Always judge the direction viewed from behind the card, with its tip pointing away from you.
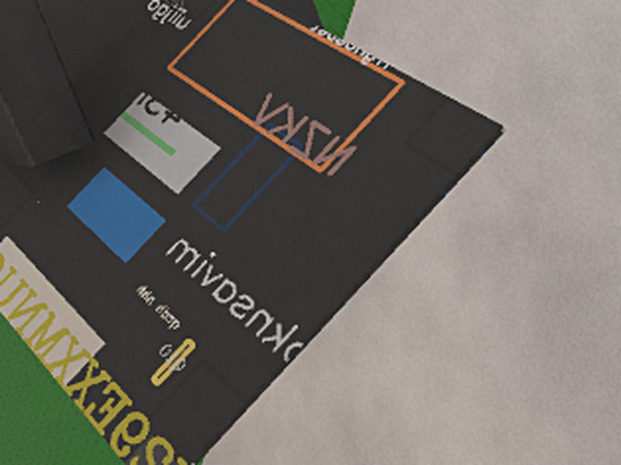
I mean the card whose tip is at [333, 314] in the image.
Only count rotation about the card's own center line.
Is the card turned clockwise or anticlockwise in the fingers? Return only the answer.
Clockwise
